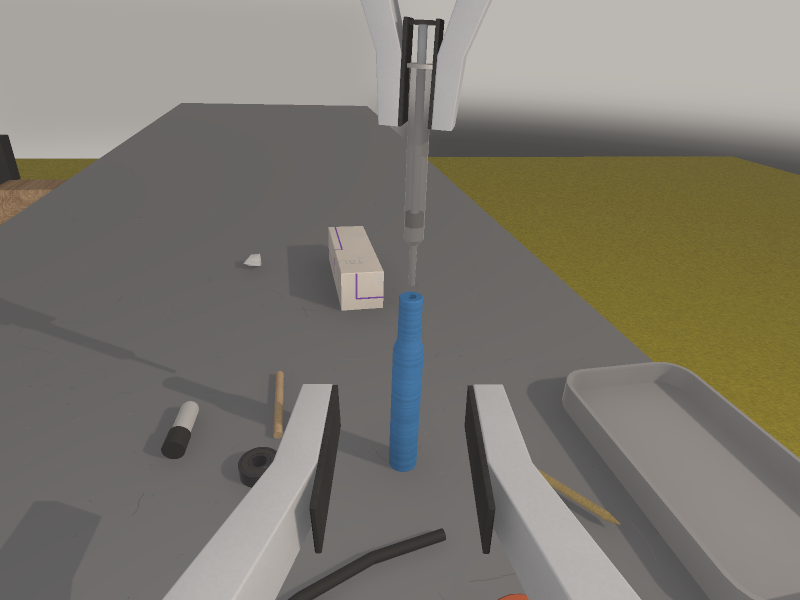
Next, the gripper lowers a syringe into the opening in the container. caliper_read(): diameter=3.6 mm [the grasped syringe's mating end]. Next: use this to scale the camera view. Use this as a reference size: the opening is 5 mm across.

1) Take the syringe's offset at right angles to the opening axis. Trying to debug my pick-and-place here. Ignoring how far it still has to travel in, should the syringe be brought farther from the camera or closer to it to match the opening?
Closer

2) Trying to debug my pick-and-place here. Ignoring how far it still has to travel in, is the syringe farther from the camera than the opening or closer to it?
Farther
